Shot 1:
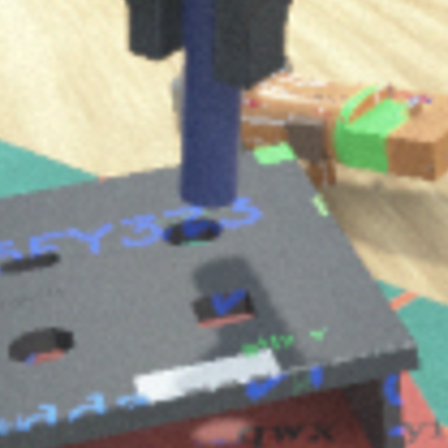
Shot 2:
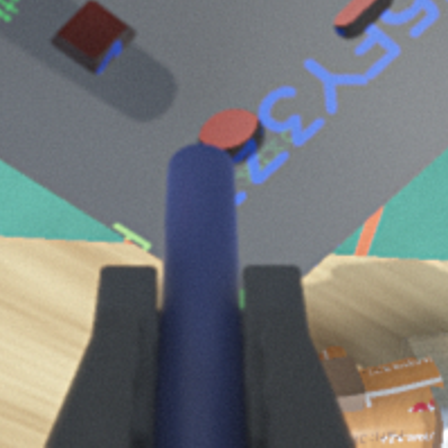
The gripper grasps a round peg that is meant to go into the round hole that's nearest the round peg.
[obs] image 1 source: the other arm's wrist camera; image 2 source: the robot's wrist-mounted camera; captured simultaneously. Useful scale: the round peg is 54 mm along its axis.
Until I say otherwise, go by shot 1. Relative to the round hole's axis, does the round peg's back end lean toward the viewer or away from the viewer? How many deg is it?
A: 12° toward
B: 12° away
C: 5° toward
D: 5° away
C
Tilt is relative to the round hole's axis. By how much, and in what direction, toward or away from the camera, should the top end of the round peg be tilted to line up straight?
5° away from the camera
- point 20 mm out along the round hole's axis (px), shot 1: x=176, y=125
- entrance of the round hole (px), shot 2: x=231, y=138
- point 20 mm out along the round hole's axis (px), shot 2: x=260, y=229
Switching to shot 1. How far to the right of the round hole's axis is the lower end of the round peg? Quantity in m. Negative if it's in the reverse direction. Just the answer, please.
+0.0037
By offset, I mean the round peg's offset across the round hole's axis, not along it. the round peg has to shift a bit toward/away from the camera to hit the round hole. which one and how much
away, 5.7 mm
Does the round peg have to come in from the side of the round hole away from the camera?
No
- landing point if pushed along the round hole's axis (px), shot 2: x=191, y=131
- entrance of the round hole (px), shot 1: x=192, y=231
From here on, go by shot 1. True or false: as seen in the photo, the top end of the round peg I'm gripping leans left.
False
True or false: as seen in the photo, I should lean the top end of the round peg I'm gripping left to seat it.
True
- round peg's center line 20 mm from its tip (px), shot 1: x=212, y=84
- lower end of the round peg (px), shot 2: x=201, y=170
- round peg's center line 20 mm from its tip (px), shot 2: x=200, y=279
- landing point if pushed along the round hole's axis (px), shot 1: x=215, y=243
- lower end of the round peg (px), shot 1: x=208, y=194
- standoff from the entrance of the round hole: 0.0093 m
